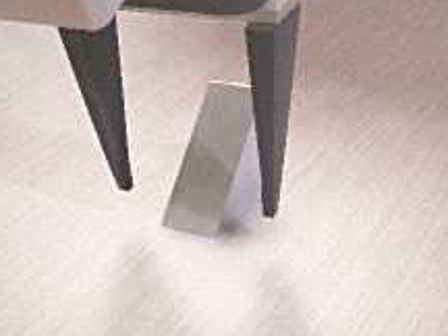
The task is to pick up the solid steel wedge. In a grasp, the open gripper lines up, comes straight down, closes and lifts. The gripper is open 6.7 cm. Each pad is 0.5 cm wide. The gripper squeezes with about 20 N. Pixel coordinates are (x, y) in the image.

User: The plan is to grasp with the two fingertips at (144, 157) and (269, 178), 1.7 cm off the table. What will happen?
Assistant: It's held firmly, and lifts cleanly.
